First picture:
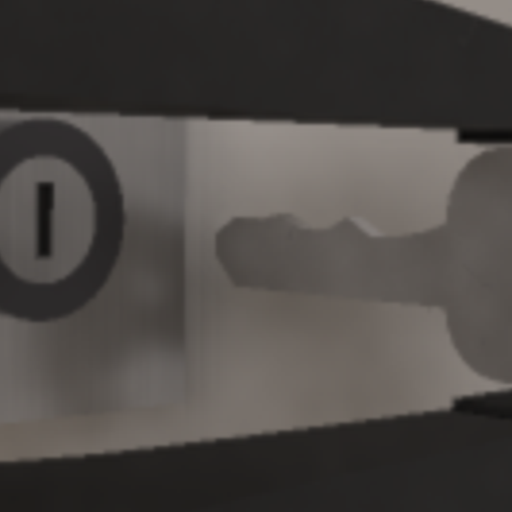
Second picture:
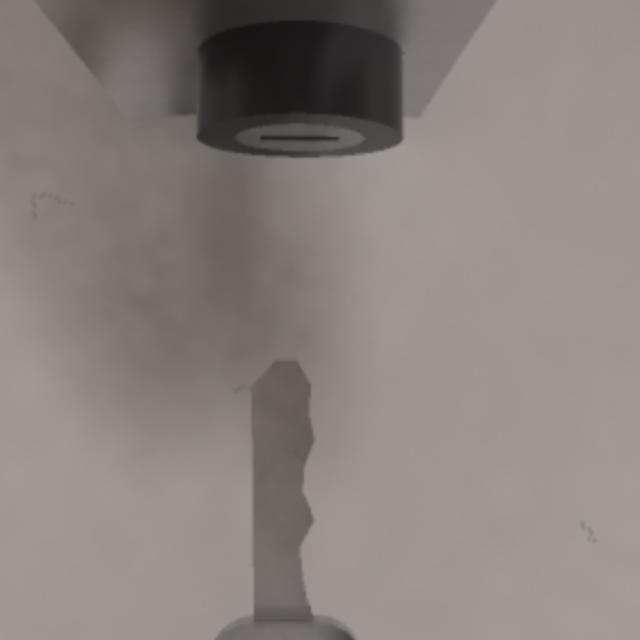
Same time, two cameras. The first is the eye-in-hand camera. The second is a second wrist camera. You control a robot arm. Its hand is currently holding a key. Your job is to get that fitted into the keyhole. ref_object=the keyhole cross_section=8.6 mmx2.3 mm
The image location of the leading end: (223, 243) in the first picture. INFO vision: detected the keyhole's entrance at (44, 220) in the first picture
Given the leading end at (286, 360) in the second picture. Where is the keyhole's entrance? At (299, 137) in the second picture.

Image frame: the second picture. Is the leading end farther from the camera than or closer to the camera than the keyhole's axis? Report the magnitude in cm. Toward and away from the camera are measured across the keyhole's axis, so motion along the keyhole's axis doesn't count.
Farther, 0.54 cm
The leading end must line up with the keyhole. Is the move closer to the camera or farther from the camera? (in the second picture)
Closer
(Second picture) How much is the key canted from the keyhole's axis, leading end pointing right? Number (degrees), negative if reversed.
0
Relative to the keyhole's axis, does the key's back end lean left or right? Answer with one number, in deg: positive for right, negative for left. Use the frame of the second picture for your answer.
0
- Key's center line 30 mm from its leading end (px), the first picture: (441, 259)
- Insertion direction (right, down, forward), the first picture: [-0.80, -0.02, 0.60]
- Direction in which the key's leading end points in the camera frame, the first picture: [-0.80, -0.02, 0.60]
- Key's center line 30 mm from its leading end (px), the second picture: (286, 605)
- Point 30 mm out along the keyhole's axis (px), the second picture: (298, 402)
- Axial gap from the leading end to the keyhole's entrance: 2.54 cm
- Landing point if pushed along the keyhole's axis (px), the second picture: (287, 147)
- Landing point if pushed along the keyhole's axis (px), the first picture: (83, 231)
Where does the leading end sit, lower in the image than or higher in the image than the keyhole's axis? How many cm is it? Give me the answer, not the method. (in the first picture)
Lower, 0.09 cm
